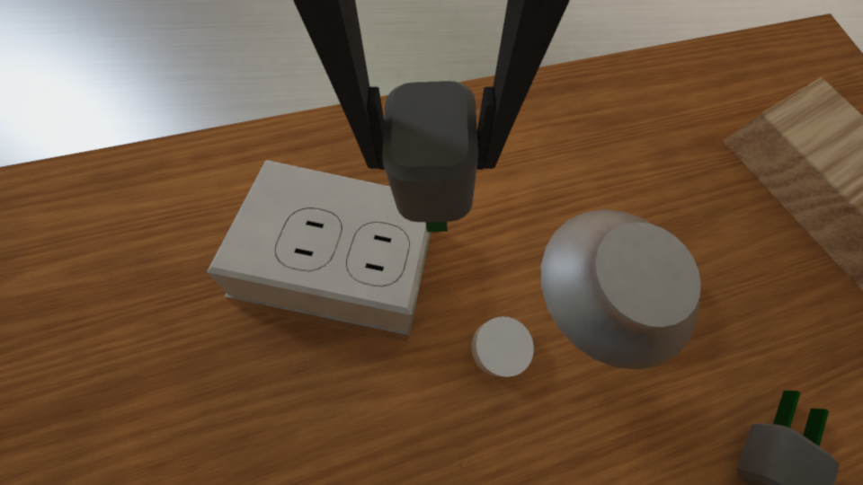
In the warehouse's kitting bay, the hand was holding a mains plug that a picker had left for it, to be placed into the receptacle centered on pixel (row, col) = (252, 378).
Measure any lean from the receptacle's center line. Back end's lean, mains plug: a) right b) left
b
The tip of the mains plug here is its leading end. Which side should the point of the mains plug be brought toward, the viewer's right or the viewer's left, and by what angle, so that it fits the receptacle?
The viewer's left, 8.8°
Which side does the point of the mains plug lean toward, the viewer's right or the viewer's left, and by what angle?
The viewer's right, 8.8°
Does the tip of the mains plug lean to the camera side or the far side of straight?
It leans to the far side, by 9.3°.
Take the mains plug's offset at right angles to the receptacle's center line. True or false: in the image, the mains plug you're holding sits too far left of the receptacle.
False
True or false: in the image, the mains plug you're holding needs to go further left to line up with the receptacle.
True
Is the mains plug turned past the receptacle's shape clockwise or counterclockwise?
counterclockwise
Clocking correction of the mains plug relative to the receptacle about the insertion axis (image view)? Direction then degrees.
CW 10.5 deg
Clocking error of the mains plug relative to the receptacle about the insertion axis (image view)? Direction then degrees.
CCW 10.5 deg
